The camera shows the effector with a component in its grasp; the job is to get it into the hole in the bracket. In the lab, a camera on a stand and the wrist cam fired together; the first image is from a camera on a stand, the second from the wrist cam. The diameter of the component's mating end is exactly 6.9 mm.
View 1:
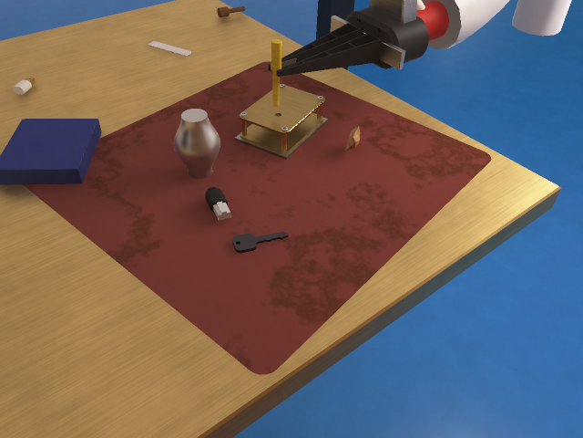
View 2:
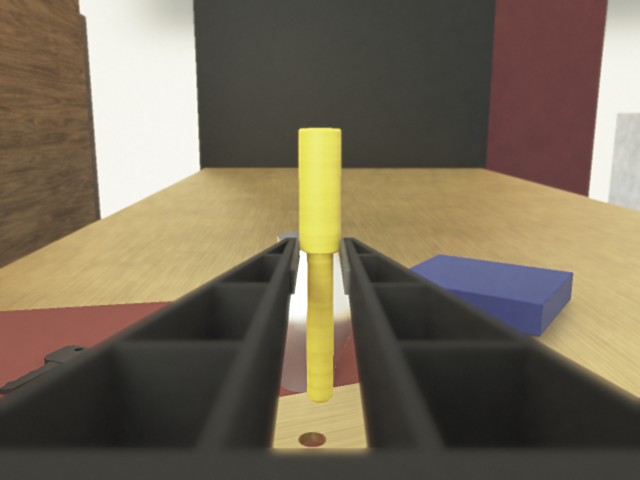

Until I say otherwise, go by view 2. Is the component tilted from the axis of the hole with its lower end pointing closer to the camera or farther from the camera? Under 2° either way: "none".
none
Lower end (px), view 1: (275, 105)
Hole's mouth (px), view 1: (278, 114)
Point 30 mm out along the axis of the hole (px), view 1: (278, 89)
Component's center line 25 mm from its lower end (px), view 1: (276, 83)
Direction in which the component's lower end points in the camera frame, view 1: [-0.03, 0.74, 0.67]
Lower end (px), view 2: (319, 399)
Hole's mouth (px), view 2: (312, 439)
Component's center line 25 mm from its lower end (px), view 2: (319, 309)
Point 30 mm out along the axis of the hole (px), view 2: (312, 332)
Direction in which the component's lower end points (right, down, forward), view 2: [0.00, 0.98, 0.20]
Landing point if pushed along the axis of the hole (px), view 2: (319, 436)
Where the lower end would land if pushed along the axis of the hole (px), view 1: (275, 114)
